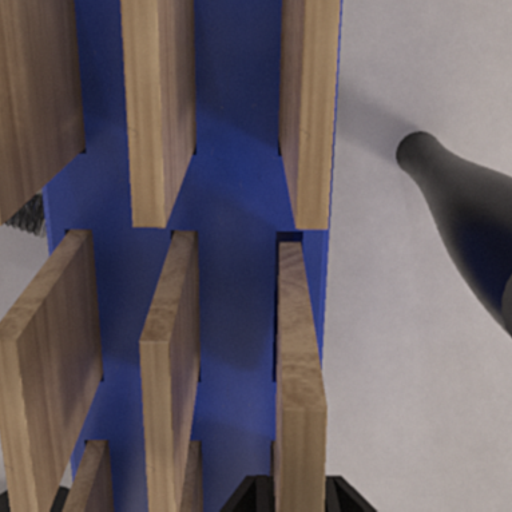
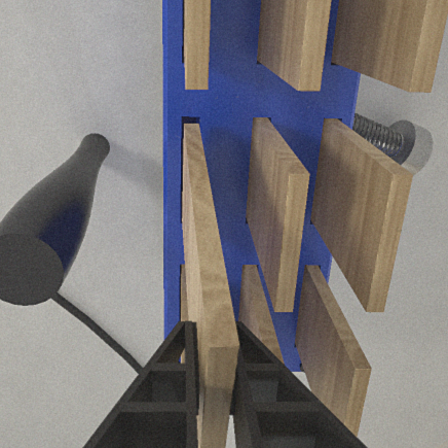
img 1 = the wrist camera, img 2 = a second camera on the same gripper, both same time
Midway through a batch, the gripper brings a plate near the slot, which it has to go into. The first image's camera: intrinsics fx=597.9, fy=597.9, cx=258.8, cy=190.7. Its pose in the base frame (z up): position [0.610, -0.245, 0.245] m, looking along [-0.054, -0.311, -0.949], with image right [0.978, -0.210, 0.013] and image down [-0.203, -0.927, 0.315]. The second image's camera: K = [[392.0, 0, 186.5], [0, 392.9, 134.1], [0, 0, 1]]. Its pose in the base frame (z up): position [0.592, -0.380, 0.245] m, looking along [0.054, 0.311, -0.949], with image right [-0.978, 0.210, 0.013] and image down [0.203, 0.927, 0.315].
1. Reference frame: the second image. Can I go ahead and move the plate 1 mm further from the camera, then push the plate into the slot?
No. Swing the plate's tail end 10 degrees nearer to the camera, pivoting on its leading end. Then make that move, and slide it straight in.
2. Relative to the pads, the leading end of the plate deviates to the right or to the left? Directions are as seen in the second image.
Left
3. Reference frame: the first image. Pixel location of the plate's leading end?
(288, 324)
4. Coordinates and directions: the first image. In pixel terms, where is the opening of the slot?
(287, 310)
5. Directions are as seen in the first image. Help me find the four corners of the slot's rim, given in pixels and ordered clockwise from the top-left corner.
(275, 231), (303, 231), (297, 382), (271, 382)
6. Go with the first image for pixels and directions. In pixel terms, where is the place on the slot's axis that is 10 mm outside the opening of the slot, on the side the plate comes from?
(289, 331)
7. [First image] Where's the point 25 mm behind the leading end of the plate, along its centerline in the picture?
(290, 369)
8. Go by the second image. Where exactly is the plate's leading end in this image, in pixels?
(189, 175)
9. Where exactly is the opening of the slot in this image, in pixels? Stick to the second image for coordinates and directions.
(189, 172)
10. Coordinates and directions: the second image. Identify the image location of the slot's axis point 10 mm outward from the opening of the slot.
(190, 184)
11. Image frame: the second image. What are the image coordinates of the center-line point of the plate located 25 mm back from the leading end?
(194, 221)
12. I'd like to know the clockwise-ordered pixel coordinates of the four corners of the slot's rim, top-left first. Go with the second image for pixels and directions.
(181, 116), (200, 116), (197, 223), (180, 223)
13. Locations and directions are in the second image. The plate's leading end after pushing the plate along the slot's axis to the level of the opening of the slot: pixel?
(189, 169)
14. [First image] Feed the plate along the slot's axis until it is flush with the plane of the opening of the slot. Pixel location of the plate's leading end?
(287, 314)
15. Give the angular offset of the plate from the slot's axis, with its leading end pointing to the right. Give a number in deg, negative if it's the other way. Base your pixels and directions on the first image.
1
